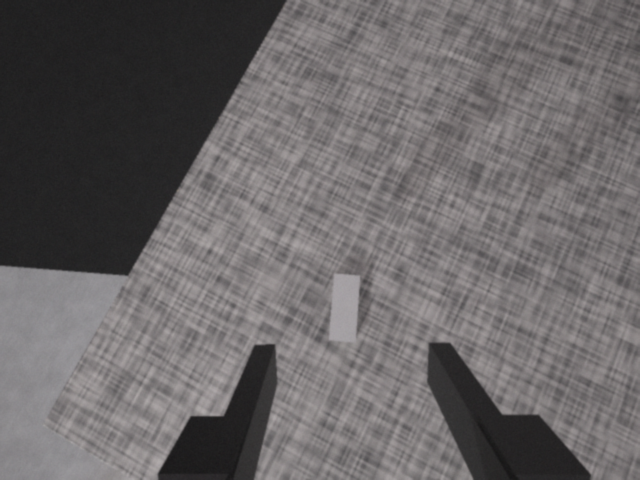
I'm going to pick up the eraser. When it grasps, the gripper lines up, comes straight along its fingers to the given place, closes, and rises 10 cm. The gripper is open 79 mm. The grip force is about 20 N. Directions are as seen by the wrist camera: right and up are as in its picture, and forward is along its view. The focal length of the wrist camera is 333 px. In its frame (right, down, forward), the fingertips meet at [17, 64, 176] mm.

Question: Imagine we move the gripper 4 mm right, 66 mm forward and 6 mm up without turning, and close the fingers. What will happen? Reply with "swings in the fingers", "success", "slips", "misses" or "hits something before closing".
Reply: misses

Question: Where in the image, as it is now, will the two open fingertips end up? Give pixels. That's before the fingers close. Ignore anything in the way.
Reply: [294, 320] and [403, 318]

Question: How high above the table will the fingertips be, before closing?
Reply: 19 mm

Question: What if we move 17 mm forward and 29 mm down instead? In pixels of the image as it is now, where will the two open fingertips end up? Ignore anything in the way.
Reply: [280, 401] and [417, 400]
